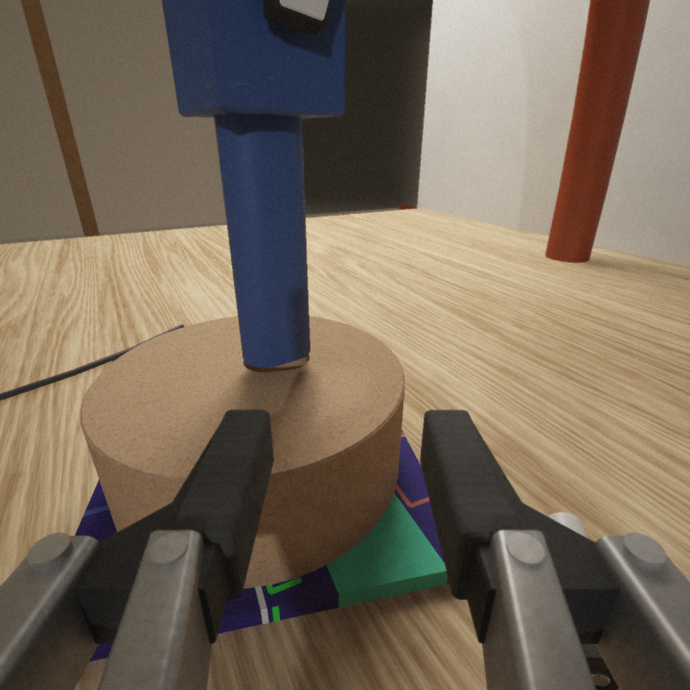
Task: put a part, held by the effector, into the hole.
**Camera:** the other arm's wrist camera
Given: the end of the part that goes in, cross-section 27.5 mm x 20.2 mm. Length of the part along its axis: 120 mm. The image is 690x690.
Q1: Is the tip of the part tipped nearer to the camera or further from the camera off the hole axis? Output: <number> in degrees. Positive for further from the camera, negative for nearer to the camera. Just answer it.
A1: 0.0
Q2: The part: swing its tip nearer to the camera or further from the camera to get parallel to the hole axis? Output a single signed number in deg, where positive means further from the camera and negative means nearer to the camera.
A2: 0.0
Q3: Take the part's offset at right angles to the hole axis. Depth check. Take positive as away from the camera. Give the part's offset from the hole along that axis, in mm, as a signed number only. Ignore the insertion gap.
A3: -7.0
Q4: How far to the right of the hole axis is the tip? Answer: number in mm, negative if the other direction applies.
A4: 0.4
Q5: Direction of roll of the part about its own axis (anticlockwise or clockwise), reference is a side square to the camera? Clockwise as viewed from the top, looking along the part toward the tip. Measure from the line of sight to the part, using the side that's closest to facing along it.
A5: Anticlockwise
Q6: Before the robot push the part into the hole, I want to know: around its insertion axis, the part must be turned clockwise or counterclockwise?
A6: Clockwise
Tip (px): [277, 352]
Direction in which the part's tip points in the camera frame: [-0.01, 0.90, 0.44]
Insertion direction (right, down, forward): [-0.01, 0.90, 0.44]
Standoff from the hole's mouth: 6.7 mm
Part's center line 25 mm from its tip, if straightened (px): [272, 293]
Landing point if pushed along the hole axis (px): [278, 367]
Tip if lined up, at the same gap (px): [275, 344]
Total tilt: 0.0°
